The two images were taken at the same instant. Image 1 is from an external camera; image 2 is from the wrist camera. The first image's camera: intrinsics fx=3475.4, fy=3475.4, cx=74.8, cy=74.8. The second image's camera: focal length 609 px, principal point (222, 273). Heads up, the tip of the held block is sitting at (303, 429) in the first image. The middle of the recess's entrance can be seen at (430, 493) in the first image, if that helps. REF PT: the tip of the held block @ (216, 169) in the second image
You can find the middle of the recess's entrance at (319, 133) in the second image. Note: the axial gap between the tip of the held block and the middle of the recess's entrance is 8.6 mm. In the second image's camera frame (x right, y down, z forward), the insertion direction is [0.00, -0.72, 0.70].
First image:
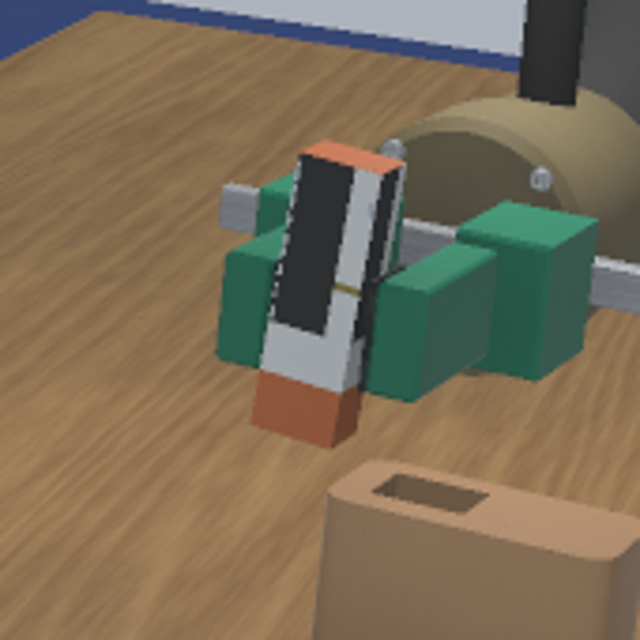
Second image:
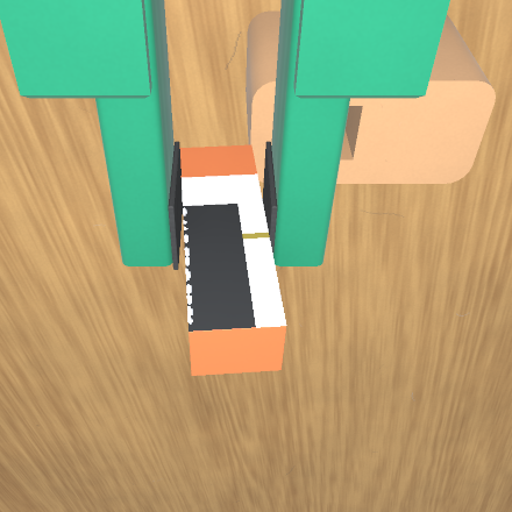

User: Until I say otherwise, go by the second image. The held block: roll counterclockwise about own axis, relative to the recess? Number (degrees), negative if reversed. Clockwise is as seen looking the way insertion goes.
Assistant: 0

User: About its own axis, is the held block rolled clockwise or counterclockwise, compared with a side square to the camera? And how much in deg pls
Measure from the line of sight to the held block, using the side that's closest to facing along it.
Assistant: clockwise, 5°

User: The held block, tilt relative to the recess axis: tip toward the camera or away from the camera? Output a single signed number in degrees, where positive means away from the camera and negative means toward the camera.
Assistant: -1

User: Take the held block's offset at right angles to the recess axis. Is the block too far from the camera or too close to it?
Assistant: Too far from the camera, by 1.3 mm.

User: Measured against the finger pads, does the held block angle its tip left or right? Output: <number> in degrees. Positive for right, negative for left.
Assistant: -4
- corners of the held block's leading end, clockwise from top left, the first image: (249, 424), (276, 408), (356, 433), (330, 450)
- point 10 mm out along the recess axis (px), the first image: (435, 445)
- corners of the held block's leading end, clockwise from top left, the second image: (179, 147), (251, 144), (249, 189), (182, 192)
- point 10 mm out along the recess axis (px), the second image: (323, 156)
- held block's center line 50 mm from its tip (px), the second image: (233, 323)
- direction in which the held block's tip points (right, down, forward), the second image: [-0.08, -0.72, 0.69]
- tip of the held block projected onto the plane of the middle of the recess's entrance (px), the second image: (216, 149)
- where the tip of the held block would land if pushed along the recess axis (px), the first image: (298, 470)

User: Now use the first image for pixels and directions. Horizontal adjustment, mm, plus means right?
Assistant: 26.4 mm

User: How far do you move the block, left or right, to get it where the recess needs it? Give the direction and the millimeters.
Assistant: 26.4 mm right

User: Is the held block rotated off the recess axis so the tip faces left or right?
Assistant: left
